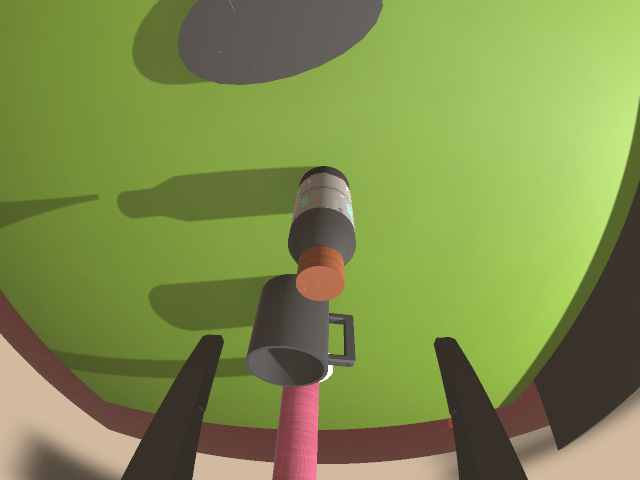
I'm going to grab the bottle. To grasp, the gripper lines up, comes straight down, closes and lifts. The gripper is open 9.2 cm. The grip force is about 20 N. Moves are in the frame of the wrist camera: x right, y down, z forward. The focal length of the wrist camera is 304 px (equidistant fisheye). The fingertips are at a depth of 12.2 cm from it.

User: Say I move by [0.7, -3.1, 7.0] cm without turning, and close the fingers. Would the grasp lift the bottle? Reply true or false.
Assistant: true
